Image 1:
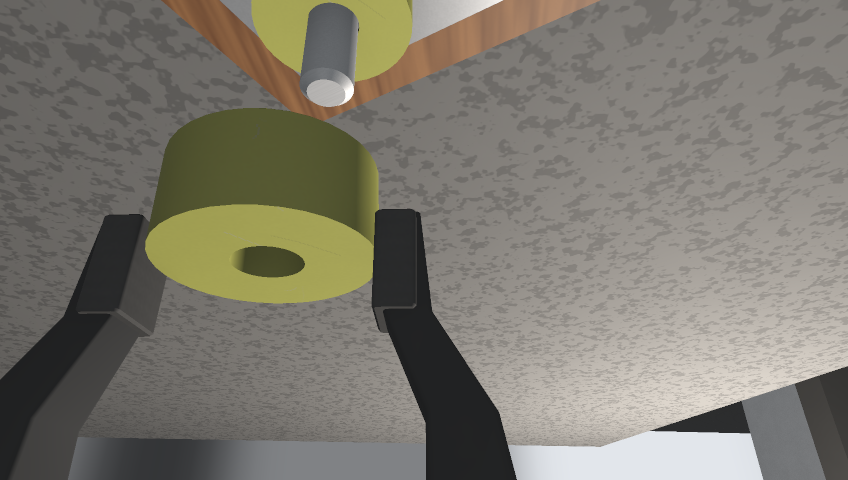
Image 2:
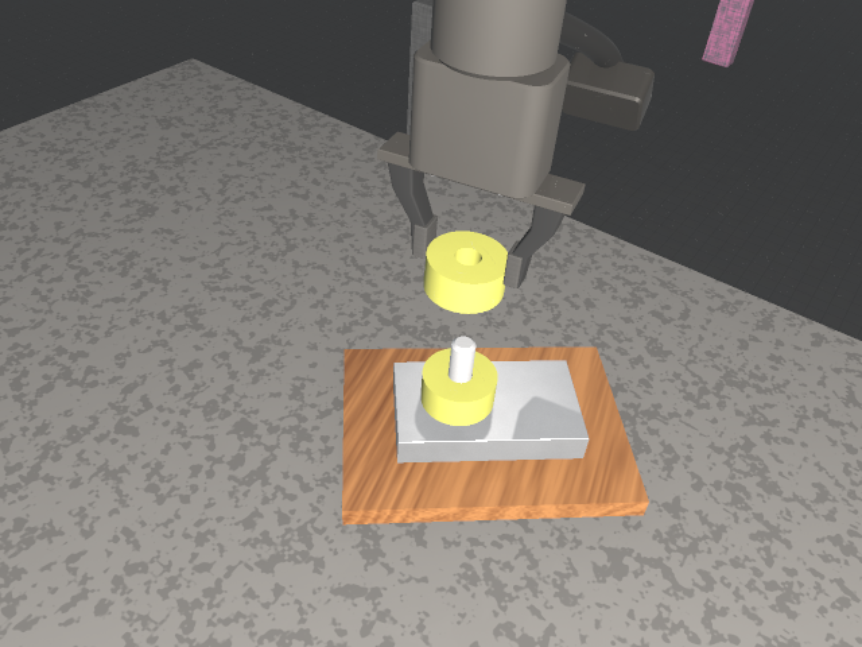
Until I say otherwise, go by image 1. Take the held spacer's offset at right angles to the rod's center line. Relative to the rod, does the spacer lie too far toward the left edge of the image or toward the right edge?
It lies too far toward the left edge.
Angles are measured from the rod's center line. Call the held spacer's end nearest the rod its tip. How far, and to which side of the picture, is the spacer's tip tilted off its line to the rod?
2° to the left
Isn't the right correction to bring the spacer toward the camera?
No
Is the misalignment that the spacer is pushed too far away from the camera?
No
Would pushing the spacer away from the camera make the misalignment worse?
No
